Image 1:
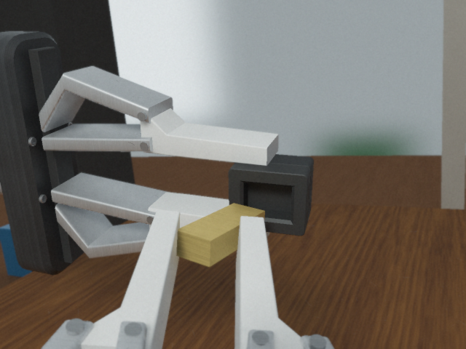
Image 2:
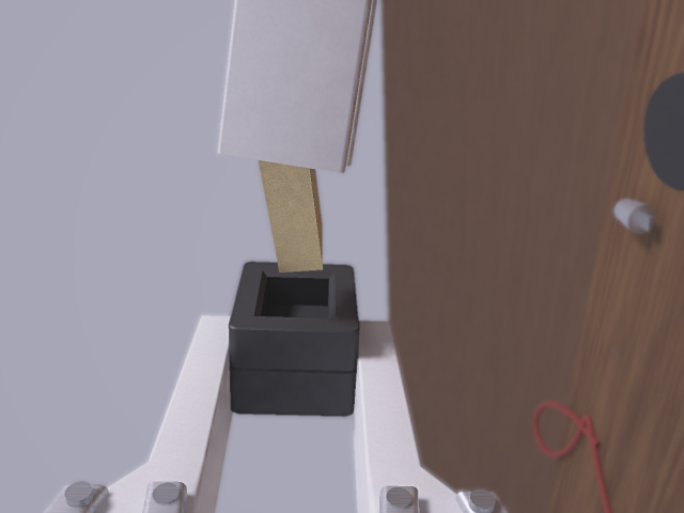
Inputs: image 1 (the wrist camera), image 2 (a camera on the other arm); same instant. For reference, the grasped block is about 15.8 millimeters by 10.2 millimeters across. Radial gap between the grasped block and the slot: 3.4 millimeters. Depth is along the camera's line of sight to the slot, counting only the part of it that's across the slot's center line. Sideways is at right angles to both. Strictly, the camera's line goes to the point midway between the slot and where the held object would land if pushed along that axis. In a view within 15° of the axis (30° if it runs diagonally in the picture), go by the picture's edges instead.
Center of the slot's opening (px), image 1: [266, 202]
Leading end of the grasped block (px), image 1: [248, 217]
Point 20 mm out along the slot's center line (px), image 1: [257, 222]
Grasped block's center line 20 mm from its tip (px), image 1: [223, 231]
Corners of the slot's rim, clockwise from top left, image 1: [242, 183], [291, 188], [290, 221], [243, 216]
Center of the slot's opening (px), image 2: [296, 292]
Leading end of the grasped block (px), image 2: [301, 248]
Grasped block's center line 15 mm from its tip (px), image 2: [294, 199]
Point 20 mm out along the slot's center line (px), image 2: [298, 220]
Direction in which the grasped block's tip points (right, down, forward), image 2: [0.08, 0.74, 0.67]
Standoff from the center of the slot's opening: 14.7 mm
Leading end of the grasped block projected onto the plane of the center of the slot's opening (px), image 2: [300, 302]
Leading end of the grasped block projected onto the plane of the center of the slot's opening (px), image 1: [255, 203]

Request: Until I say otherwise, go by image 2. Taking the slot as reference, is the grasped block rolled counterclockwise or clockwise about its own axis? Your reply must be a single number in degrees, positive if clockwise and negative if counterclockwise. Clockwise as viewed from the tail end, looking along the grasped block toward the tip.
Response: 1

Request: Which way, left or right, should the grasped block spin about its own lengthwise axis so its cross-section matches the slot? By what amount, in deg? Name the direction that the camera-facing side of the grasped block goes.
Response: Right, 1 degree

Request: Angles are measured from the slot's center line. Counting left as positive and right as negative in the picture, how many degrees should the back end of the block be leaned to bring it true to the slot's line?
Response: -8°

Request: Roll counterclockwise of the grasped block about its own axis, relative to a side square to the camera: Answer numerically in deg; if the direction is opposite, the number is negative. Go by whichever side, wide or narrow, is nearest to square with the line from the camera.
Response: -7

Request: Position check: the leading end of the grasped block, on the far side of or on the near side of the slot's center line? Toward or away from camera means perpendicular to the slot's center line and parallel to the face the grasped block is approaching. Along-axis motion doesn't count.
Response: Near side

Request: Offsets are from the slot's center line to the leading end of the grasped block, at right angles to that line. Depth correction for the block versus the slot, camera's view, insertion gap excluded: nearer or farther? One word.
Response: farther

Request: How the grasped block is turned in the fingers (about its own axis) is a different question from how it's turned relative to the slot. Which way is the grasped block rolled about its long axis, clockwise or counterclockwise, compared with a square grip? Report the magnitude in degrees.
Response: Counterclockwise, 2 degrees

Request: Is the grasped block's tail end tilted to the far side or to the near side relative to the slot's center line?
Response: Near side

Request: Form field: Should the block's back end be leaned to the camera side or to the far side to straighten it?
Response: The back end should be leaned 17° to the far side.

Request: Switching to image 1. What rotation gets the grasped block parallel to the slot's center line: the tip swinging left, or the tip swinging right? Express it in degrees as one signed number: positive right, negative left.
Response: -18

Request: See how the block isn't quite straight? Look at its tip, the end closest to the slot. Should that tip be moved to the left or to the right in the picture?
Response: Left

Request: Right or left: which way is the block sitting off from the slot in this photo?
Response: left

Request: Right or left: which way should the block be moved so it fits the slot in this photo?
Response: right
